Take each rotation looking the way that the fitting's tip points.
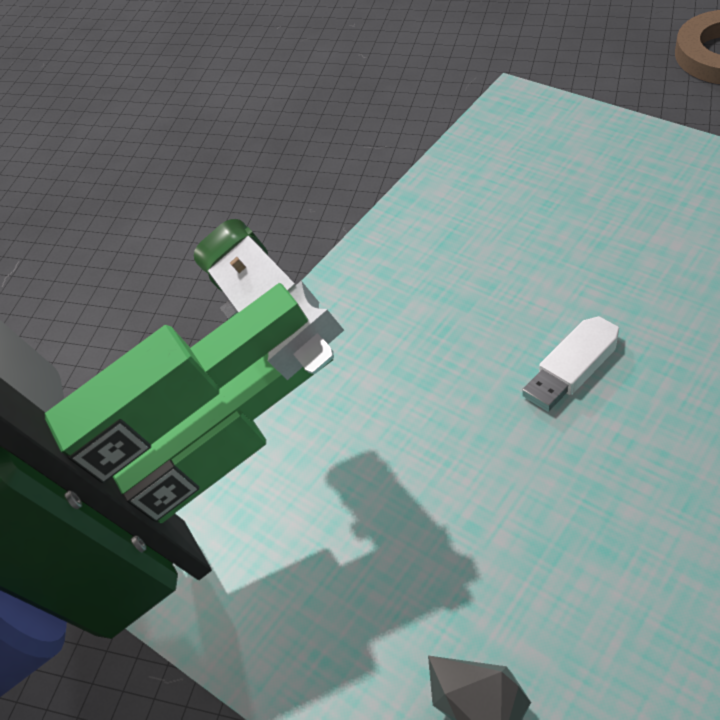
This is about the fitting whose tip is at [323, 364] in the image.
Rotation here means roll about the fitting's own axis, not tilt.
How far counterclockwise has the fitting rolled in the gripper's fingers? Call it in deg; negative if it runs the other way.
-4.8
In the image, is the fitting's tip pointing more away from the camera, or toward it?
Toward
